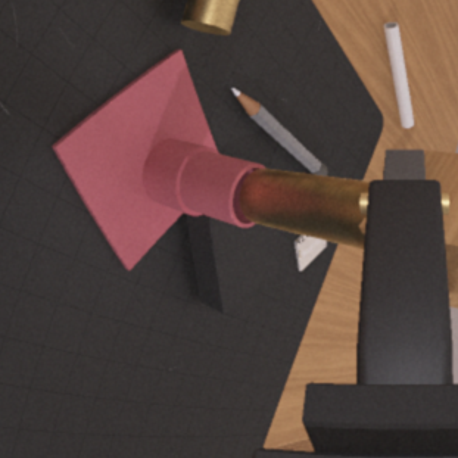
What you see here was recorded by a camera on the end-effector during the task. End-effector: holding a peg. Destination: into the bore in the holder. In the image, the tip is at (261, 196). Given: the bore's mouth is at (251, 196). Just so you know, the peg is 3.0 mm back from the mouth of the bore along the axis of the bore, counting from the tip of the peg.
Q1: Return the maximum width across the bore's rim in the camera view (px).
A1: 57 px

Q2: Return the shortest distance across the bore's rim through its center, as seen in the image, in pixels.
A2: 35 px

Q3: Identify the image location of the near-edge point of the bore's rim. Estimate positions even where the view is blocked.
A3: (234, 191)

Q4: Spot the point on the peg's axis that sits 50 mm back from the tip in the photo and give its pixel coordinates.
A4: (357, 213)

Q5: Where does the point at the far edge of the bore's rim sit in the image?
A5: (267, 200)

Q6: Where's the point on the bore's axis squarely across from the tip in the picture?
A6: (257, 197)

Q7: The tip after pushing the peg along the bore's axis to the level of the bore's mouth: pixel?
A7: (256, 194)

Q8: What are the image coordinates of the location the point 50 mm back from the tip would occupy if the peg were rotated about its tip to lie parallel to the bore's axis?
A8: (374, 227)

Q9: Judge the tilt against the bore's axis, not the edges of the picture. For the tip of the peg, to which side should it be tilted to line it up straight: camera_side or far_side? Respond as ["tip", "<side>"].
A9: ["tip", "camera_side"]

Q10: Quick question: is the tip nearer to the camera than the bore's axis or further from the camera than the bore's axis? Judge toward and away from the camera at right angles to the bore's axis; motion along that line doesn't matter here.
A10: Further

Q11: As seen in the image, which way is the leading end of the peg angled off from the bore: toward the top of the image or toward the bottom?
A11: bottom

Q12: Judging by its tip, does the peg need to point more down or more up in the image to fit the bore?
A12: up
